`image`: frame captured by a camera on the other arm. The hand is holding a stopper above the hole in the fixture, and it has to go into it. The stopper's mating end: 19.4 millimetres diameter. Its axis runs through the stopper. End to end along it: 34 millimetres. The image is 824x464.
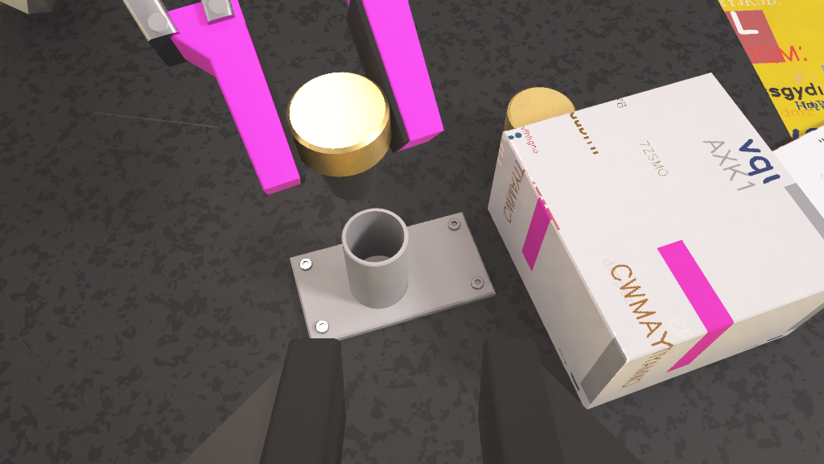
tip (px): (351, 179)
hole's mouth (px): (375, 236)
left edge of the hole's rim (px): (345, 239)
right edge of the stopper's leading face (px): (374, 176)
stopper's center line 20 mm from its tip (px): (343, 140)
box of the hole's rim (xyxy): [345, 211, 404, 262]
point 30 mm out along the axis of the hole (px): (370, 186)
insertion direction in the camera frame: [-0.01, 0.50, 0.87]
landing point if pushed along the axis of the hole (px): (356, 225)
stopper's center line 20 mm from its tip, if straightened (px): (345, 139)

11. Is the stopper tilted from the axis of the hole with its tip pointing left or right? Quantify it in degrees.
right, 2°

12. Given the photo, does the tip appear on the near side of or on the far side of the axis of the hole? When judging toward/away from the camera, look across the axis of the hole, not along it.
far side
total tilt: 2°
